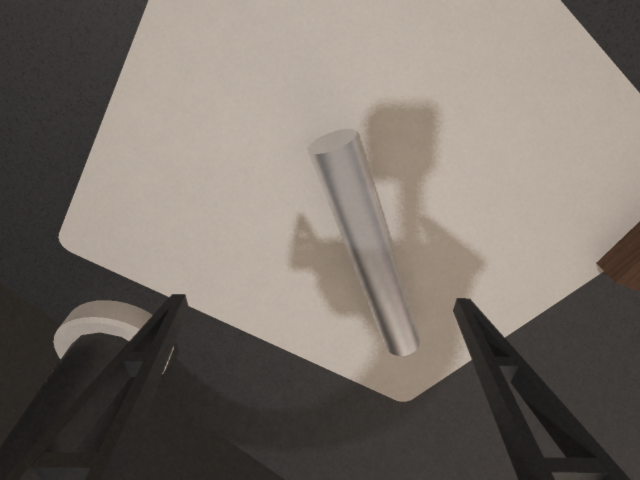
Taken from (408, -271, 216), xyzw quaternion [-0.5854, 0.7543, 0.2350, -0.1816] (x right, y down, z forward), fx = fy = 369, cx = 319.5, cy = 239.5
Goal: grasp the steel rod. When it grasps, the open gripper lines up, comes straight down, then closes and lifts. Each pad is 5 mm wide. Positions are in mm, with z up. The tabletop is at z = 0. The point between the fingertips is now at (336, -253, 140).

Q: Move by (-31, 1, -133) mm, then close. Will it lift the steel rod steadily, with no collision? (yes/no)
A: no
